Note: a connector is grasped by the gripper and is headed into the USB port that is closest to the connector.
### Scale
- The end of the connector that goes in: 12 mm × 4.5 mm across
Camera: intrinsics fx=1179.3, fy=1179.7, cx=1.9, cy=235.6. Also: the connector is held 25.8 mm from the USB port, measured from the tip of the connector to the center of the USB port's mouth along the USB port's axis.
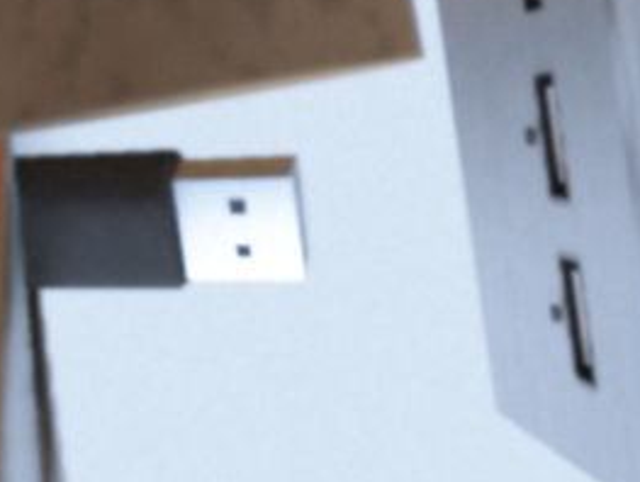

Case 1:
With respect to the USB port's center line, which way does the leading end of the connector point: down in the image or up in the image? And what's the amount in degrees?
Down, 8 degrees
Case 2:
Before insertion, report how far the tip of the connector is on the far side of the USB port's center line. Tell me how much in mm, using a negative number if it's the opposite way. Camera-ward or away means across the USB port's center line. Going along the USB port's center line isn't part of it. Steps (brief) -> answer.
Leading end at (301, 216), USB port at (551, 136)
Gap along the axis ≈ 25.8 mm
Pushed straight in, it lands at (568, 173)
Its miss has a component of 10.4 px toward the camera
Scale that way ≈ 3.79 px/mm
Offset = 10.4 / 3.79 = 2.7 mm
Answer: -2.7
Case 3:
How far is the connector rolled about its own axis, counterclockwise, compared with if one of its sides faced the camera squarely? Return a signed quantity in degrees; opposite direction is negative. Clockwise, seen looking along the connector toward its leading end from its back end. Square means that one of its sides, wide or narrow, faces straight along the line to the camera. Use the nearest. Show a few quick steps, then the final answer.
Across its leading end, its midline runs from (296, 164) to (307, 266)
Square to the camera, that would run from (300, 156) to (302, 276)
So it's rolled about 31° clockwise
Answer: -31
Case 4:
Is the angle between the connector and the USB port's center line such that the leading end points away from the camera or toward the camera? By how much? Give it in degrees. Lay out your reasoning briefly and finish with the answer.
If it were straight, the connector would be seen about 82° from end-on
It's seen about 98° from end-on
Its back end leans 98 - 82 = 16° away from the camera, so its leading end points toward the camera
Answer: Toward, 16 degrees
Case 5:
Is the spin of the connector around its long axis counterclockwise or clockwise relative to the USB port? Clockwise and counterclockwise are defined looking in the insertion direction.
Clockwise
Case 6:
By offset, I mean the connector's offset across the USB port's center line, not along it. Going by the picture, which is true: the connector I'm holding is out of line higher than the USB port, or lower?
lower
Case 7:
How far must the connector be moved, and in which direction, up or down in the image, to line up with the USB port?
3.9 mm up
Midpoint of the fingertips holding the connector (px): (2, 200)
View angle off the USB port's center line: 71 degrees
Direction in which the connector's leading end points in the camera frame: [0.92, -0.01, -0.38]
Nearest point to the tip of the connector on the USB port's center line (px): (291, 179)
